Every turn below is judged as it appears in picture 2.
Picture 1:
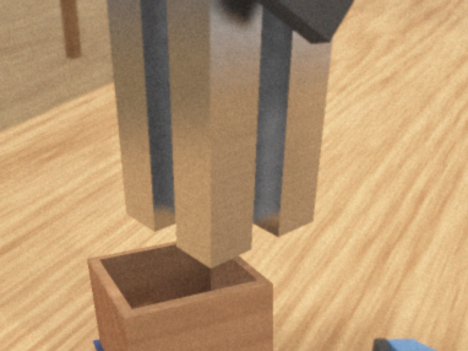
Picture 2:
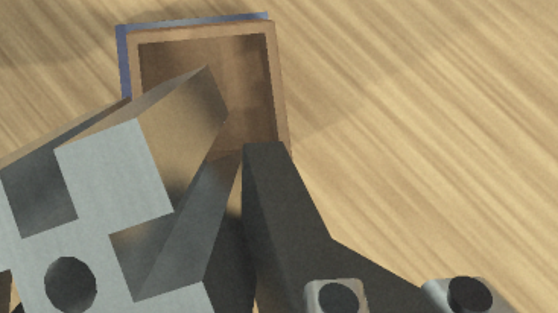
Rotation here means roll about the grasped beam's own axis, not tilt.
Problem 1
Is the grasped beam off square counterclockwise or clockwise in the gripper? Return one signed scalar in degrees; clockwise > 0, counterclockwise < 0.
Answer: -18
